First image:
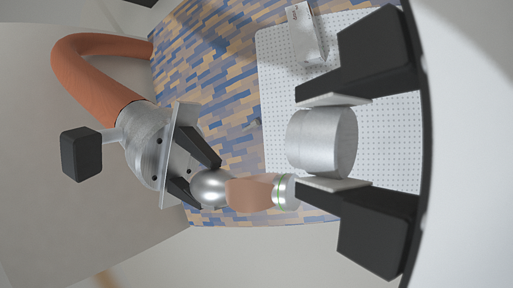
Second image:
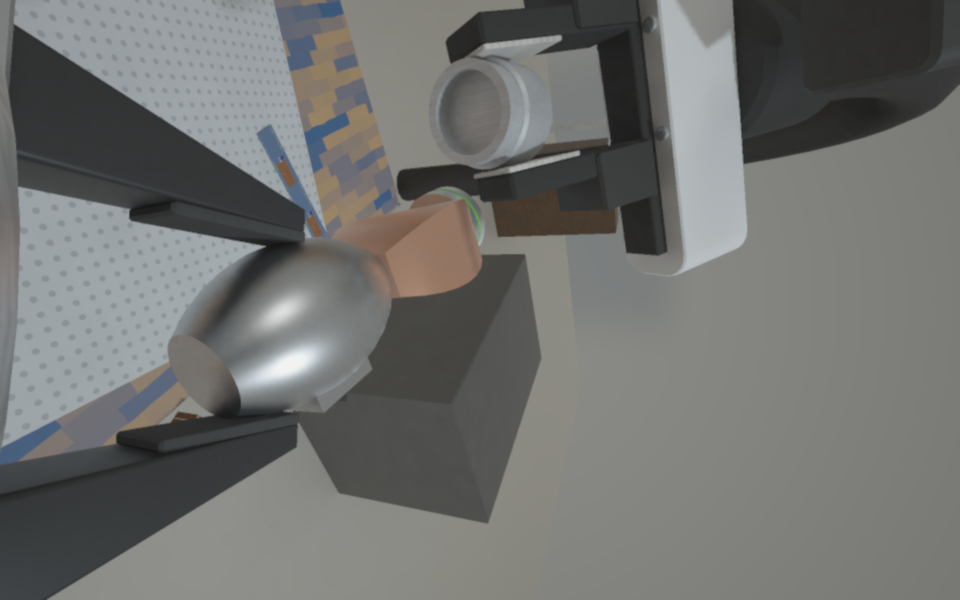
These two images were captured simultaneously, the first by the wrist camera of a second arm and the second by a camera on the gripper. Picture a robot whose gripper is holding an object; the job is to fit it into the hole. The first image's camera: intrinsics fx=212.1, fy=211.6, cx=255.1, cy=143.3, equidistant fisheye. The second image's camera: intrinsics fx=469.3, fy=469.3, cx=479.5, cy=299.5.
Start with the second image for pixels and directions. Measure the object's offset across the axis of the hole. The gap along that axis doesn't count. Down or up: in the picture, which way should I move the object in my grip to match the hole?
up
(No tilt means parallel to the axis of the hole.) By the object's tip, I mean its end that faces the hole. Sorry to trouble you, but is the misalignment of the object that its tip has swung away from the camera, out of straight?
Yes
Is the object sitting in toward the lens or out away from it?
out
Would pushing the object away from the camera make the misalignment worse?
Yes
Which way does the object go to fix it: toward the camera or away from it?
Toward the camera, 3.9 mm.
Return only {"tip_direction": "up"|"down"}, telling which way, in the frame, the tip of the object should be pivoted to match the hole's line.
{"tip_direction": "down"}
